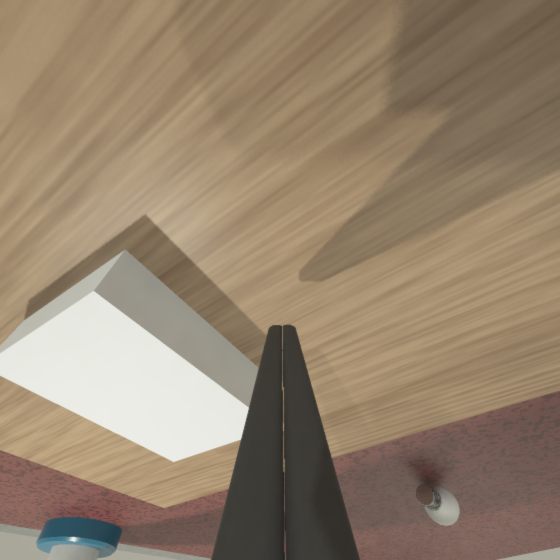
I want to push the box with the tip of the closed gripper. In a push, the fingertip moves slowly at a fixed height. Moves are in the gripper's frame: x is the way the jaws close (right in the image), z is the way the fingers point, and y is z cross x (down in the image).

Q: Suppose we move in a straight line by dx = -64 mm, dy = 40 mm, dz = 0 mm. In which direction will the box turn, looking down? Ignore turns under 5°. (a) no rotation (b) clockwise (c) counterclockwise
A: a
